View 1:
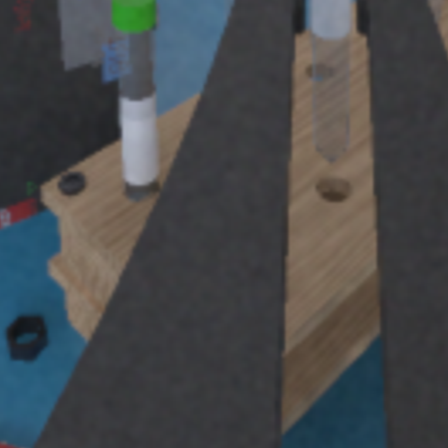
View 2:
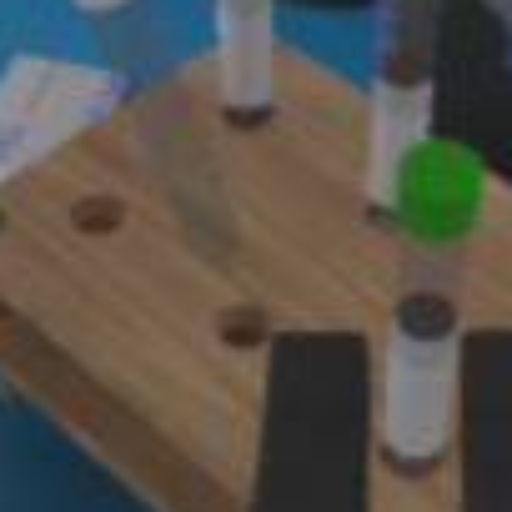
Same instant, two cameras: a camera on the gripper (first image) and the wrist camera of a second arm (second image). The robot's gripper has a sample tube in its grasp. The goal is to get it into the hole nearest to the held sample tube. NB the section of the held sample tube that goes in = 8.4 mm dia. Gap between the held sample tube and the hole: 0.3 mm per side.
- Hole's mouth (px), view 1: [334, 188]
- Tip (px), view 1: [331, 159]
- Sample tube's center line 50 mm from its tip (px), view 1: [330, 24]
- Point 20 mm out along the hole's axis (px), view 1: [338, 125]
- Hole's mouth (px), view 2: [244, 326]
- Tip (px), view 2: [228, 268]
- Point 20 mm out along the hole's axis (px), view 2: [241, 236]
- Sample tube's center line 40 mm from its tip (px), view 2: [136, 54]
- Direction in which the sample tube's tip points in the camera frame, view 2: [0.26, 0.69, 0.67]
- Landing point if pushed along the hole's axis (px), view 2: [230, 319]
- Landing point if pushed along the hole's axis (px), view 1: [329, 195]
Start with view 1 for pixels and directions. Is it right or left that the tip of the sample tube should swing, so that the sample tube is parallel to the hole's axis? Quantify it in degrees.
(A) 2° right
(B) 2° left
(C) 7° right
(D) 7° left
B
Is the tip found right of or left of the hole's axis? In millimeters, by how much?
Left, 1.1 mm
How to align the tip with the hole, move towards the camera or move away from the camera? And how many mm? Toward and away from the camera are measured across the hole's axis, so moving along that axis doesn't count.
Away, 2.4 mm
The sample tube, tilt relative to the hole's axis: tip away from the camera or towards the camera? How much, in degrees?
Away, 16°
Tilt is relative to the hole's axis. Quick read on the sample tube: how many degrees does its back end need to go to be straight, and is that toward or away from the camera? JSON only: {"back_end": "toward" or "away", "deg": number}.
{"back_end": "away", "deg": 16}
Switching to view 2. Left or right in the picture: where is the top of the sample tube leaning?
Left
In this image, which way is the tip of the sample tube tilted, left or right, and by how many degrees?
Right, 16 degrees
